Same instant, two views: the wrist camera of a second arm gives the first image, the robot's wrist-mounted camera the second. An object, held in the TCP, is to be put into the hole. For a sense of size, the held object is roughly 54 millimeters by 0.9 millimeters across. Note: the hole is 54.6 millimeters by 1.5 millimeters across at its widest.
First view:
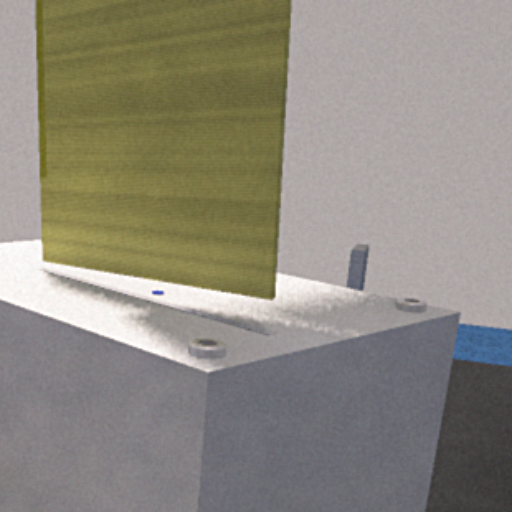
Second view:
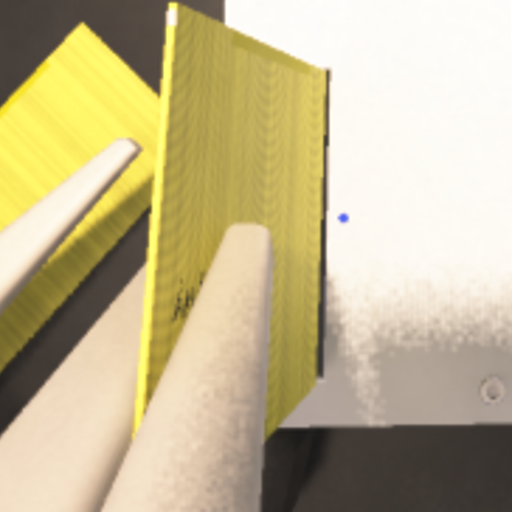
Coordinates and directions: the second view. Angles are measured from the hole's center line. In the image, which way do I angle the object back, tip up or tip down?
Tip up
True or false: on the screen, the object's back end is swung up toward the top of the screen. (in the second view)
True
